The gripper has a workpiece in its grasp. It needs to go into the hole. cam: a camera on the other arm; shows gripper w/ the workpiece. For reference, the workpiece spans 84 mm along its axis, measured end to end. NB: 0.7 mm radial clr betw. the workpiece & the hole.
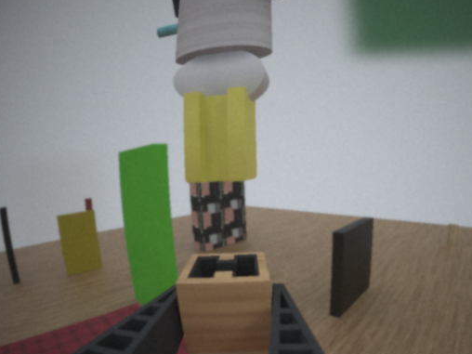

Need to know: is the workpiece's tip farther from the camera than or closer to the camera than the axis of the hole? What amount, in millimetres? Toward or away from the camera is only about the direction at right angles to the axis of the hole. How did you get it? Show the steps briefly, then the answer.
Leading end at (223, 180), hole at (225, 265)
Gap along the axis ≈ 29.0 mm
Pushed straight in, it lands at (228, 263)
Its miss has a component of 1.8 px farther from the camera
Scale that way ≈ 0.94 px/mm
Offset = 1.8 / 0.94 = 1.9 mm
Final answer: Farther, 1.9 mm
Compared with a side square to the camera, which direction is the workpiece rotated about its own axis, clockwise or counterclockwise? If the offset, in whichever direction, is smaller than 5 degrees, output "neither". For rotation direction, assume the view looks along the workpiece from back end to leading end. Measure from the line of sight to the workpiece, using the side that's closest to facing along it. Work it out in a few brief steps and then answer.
Across its leading end, its midline runs from (198, 181) to (250, 179)
Square to the camera, that would run from (196, 181) to (251, 179)
So it's rolled about 16° clockwise
Final answer: Clockwise
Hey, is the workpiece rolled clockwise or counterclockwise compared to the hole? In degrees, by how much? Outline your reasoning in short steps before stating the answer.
Across its leading end, its midline runs from (198, 181) to (250, 179)
Matched to the hole, that would run from (196, 181) to (251, 179)
So it's rolled about 12° clockwise
Final answer: Clockwise, 12 degrees
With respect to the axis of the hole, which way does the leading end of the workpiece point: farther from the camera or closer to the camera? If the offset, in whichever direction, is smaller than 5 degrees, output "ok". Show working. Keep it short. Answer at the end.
Leading end at (223, 180)
50 mm back along its center line: (222, 40)
If it were straight, that would be at (222, 40)
The difference has a component of 0.0 px farther from the camera
At about 1.17 px/mm, that's 0.0 / 1.17 = 0.0 mm
Its back end leans asin(0.0 / 50) = 0° that way
Final answer: ok
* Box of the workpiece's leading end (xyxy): [188, 178, 255, 182]
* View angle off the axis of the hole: 71 degrees
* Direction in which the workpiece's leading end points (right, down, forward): [0.02, 0.99, 0.15]
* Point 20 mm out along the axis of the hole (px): (221, 207)
